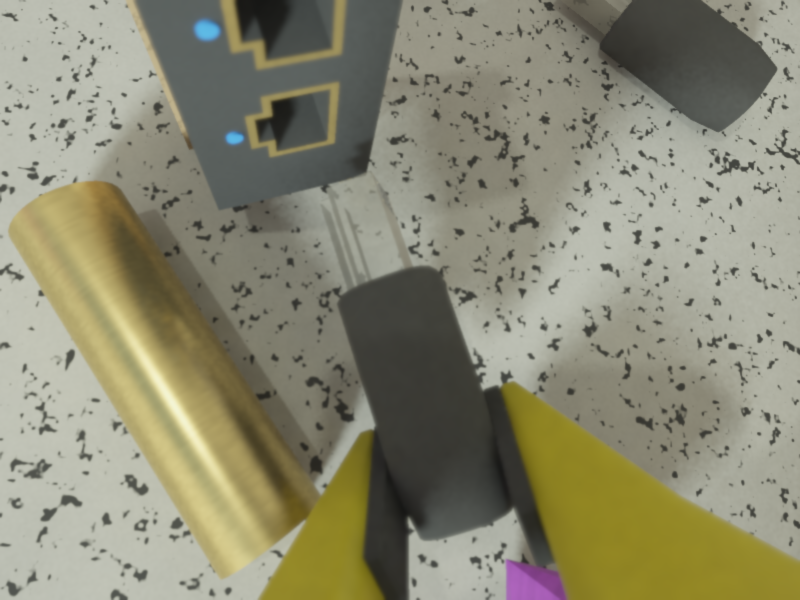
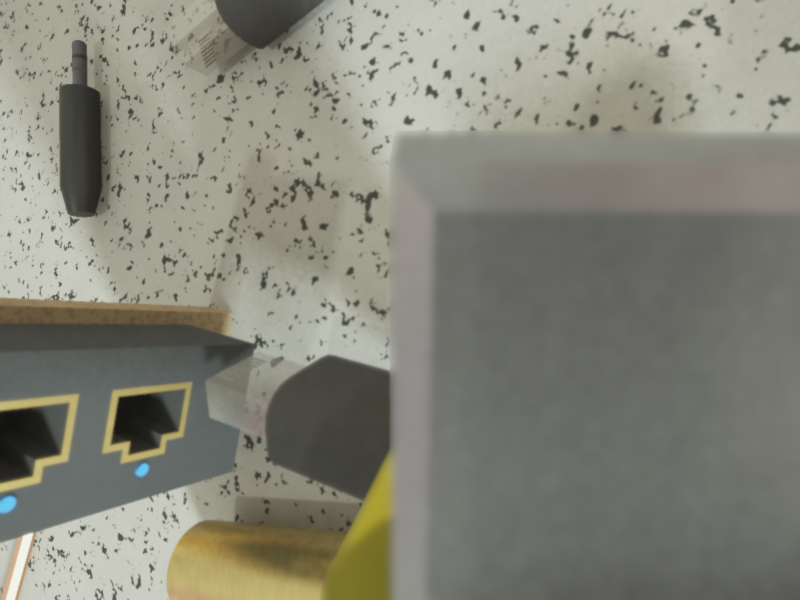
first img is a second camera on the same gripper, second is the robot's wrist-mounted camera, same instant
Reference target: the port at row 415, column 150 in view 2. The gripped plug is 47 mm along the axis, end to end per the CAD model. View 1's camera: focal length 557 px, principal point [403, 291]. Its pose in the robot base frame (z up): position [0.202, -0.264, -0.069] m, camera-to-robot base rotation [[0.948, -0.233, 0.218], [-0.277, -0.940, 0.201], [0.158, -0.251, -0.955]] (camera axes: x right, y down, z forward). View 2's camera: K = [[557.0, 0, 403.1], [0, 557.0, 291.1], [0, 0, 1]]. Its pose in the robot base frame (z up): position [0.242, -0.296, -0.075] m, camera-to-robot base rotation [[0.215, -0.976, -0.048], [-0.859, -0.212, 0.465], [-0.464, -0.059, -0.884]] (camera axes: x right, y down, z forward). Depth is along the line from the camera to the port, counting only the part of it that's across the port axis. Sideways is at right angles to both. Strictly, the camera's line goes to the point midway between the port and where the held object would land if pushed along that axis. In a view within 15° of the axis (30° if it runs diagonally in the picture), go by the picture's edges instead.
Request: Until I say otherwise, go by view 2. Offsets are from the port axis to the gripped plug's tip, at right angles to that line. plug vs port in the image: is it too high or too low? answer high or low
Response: high

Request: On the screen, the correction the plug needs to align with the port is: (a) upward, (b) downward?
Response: (b) downward

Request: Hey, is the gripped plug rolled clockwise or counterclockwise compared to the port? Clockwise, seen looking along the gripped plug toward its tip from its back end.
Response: counterclockwise

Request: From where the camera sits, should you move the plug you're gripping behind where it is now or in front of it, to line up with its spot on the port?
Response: In front

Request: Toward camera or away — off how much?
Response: 6.1 mm away from the camera.

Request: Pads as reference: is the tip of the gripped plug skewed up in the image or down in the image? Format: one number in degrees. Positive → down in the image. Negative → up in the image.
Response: 0.0
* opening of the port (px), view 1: [301, 122]
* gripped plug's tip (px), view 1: [359, 191]
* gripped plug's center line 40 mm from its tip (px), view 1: [450, 463]
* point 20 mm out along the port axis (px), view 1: [347, 263]
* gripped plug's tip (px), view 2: [233, 382]
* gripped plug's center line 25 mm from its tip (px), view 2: [360, 425]
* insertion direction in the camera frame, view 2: [-0.87, -0.17, 0.47]
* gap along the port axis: 7.5 mm
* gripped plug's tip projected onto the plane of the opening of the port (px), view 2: [202, 372]
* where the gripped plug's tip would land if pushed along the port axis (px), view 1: [343, 146]

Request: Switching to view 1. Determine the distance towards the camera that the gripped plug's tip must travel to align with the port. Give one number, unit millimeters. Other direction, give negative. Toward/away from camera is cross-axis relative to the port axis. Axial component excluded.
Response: 10.1
